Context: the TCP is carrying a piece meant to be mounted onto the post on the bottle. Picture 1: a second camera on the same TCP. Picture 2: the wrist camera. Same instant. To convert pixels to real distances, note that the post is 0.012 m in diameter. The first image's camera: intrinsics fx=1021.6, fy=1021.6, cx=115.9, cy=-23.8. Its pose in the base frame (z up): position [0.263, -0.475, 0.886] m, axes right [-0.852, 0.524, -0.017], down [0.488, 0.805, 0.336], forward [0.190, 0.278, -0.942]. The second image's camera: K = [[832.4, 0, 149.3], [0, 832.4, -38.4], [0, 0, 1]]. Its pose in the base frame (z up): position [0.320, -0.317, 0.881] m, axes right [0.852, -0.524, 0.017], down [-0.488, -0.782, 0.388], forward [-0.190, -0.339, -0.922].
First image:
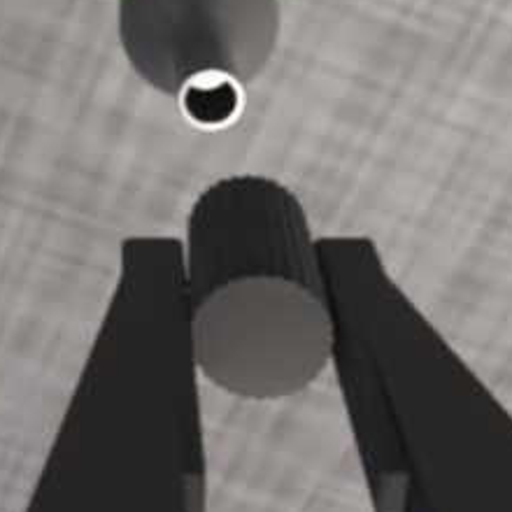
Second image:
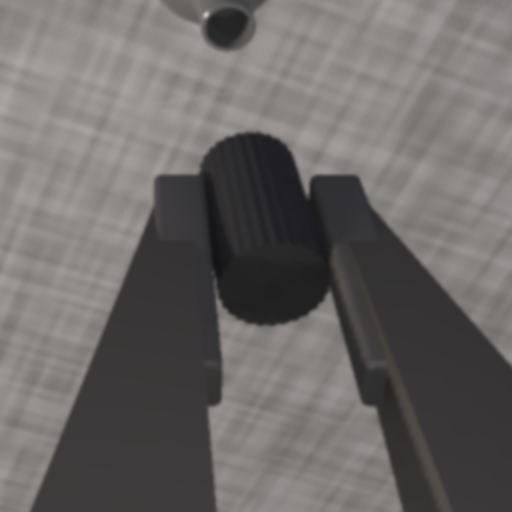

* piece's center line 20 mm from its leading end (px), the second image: [268, 262]
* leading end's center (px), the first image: [246, 229]
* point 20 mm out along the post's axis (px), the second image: [239, 75]
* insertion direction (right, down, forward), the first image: [0.02, -0.34, 0.94]
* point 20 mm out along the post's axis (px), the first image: [219, 156]
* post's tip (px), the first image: [211, 100]
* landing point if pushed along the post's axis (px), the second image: [220, 41]
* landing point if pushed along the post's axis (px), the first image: [220, 84]
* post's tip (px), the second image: [228, 27]
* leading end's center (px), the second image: [246, 170]
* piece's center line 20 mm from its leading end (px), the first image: [258, 316]

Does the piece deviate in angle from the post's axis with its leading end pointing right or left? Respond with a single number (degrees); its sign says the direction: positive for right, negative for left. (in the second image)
-1

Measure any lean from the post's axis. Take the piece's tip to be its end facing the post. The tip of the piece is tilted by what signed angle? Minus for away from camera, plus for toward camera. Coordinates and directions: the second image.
+4°

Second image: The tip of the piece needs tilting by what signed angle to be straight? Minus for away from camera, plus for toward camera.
-4°

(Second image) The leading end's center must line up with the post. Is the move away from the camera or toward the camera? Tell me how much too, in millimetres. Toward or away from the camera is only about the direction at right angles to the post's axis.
toward, 2.8 mm

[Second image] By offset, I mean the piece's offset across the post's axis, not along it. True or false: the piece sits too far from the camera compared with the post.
True

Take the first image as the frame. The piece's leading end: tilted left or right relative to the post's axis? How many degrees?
right, 2 degrees

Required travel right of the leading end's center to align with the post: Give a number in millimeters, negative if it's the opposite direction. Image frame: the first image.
-2.1

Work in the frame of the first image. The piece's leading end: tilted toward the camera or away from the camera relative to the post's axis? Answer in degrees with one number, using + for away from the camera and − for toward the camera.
4

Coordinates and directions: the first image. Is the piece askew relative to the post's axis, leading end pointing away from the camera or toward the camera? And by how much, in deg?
away, 4 degrees
